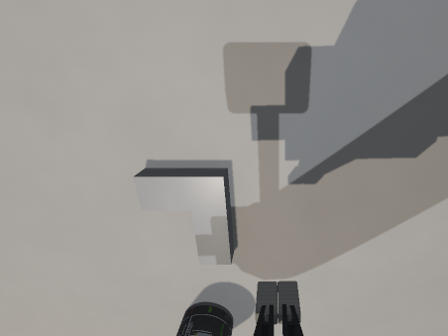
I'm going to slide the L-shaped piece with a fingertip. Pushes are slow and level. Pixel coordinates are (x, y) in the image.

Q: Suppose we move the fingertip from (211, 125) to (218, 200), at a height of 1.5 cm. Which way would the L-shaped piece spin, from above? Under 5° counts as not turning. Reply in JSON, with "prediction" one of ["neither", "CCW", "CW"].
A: {"prediction": "CW"}
